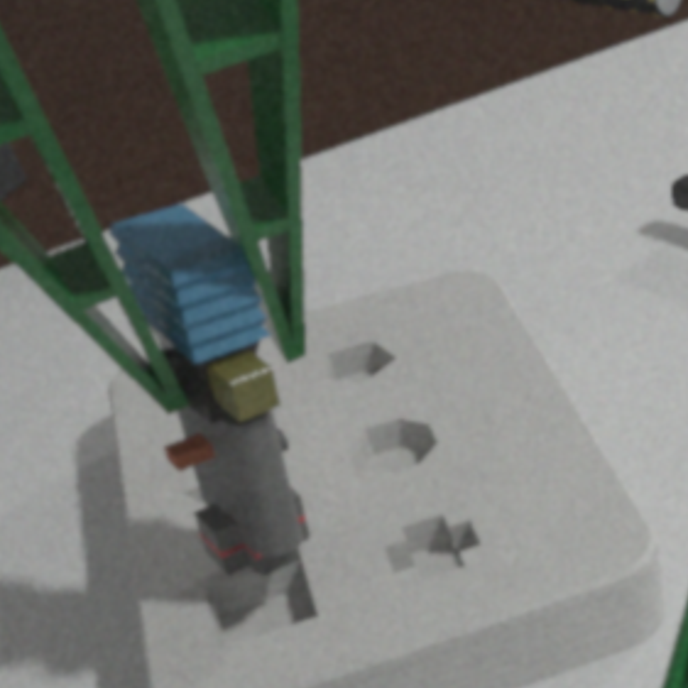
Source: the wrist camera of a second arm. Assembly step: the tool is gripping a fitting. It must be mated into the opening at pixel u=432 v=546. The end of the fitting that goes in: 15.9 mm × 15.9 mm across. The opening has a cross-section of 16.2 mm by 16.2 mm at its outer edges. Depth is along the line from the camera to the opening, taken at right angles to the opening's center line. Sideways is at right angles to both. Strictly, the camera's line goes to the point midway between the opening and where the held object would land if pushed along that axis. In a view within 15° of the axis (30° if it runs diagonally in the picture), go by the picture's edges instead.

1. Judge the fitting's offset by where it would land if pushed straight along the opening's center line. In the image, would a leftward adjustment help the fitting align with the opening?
No
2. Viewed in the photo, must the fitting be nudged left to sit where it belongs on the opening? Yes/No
No
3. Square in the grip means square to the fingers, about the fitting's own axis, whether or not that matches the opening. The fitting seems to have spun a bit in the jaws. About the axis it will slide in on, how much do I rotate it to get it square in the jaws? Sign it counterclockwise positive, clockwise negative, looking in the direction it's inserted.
-10.6°
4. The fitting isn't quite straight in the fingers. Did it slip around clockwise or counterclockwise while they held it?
It slipped around counterclockwise, 10.6 degrees.
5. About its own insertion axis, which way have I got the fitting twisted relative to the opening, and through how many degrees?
Counterclockwise, through 20.2 degrees.
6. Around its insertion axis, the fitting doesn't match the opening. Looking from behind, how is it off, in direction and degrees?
Counter-clockwise by 20.2°
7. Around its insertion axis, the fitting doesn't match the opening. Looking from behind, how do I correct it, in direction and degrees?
Clockwise by 20.2°
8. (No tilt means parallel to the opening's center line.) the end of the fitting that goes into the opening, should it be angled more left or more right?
right
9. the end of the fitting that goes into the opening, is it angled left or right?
left
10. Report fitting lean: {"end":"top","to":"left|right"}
{"end":"top","to":"right"}
